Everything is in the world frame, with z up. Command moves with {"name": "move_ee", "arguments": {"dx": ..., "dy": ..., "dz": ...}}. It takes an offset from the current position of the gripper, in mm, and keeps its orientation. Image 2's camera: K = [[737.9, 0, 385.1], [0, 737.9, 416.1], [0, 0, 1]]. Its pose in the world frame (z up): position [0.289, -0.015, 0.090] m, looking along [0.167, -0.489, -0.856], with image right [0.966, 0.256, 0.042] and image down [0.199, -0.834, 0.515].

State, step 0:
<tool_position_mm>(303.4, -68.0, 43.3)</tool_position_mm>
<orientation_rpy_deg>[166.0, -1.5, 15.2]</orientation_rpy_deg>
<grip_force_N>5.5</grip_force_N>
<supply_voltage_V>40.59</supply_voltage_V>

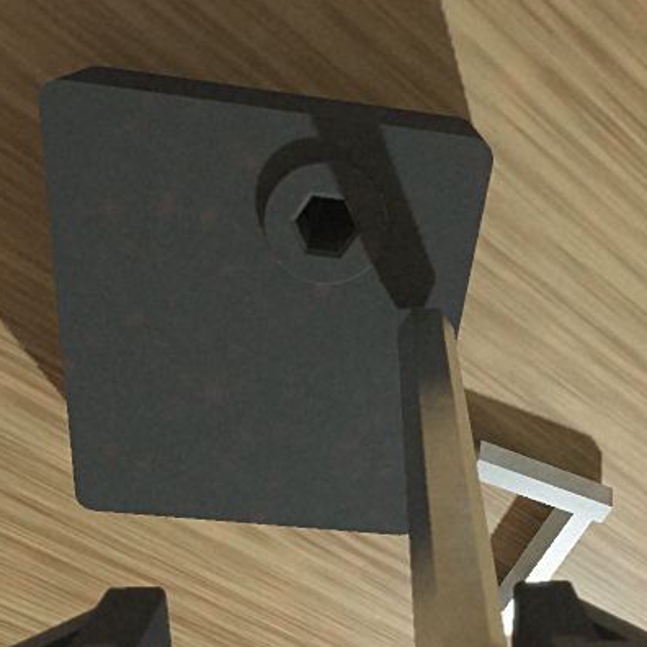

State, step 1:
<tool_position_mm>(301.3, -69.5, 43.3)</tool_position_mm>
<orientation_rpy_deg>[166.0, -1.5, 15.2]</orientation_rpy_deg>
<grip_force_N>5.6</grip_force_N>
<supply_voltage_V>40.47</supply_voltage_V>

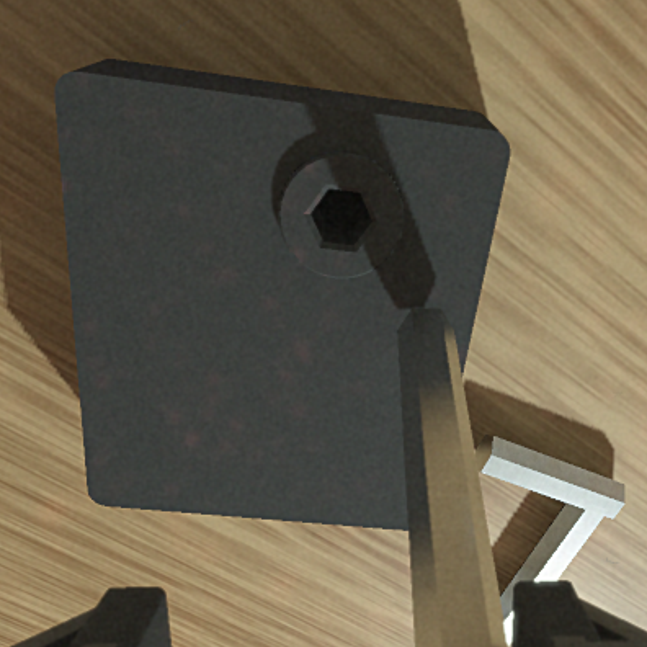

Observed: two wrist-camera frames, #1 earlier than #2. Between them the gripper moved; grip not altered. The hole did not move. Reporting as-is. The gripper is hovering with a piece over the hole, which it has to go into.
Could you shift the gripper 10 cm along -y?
{"name": "move_ee", "arguments": {"dx": 0.0, "dy": -100.0, "dz": 0.0}}
